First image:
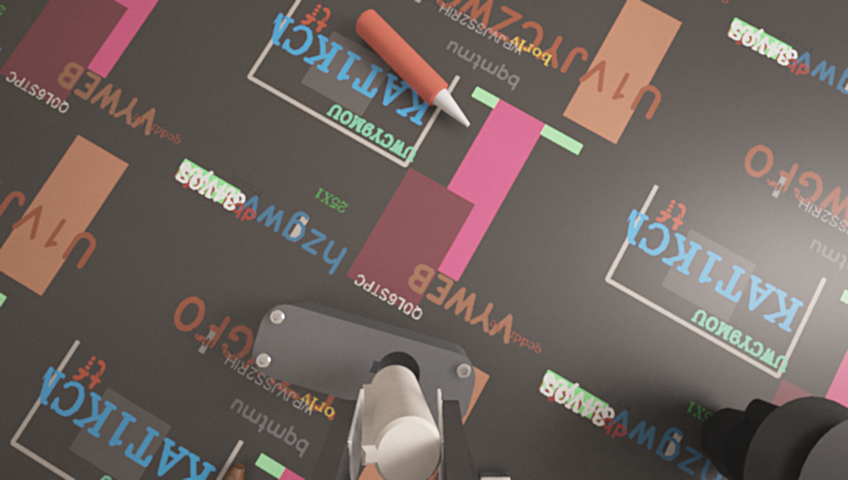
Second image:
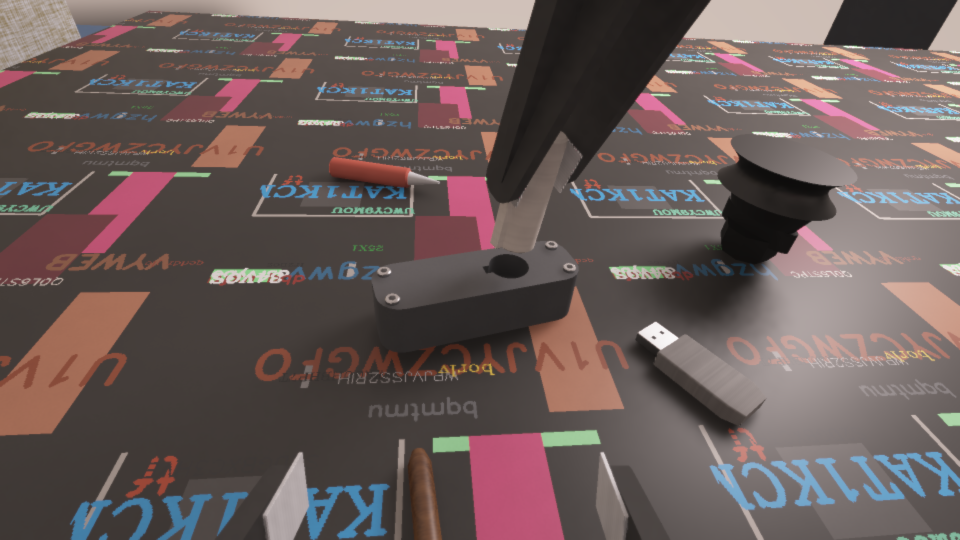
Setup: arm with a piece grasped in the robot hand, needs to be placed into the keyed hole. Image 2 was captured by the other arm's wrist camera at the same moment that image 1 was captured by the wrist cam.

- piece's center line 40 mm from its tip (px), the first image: [406, 442]
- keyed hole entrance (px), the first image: [398, 373]
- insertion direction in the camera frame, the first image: [0.00, 0.09, 1.00]
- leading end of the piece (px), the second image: [513, 243]
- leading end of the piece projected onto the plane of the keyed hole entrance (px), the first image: [396, 378]
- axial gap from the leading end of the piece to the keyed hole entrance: 13 mm
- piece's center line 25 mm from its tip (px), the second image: [530, 185]

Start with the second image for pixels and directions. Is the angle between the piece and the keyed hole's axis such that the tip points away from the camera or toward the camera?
toward
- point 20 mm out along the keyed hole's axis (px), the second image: [514, 225]
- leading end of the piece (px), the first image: [394, 388]

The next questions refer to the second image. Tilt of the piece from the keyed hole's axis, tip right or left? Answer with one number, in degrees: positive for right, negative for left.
-8

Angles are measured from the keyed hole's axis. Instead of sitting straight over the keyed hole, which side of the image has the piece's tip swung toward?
Left

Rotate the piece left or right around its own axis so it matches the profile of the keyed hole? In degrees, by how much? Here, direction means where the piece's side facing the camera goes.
left, 16°

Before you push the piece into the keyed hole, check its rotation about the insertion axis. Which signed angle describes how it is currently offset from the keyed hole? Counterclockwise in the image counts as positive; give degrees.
+16°
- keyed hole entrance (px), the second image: [508, 265]
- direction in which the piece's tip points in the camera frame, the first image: [-0.15, 0.05, 0.99]

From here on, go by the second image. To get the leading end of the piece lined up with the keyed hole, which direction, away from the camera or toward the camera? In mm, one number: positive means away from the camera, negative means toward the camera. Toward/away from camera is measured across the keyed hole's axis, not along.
2
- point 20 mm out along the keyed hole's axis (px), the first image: [394, 389]
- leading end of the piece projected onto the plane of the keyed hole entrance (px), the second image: [510, 268]

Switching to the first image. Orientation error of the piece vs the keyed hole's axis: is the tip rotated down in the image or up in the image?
up
